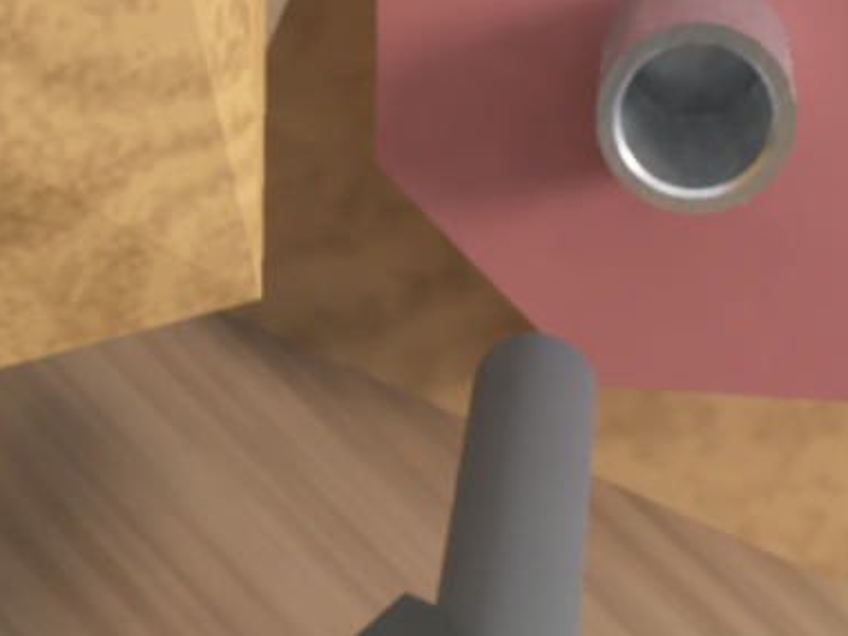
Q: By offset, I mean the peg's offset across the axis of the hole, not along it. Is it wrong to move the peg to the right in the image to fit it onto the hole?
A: No

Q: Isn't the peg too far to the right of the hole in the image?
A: No

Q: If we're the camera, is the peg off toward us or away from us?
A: away from us
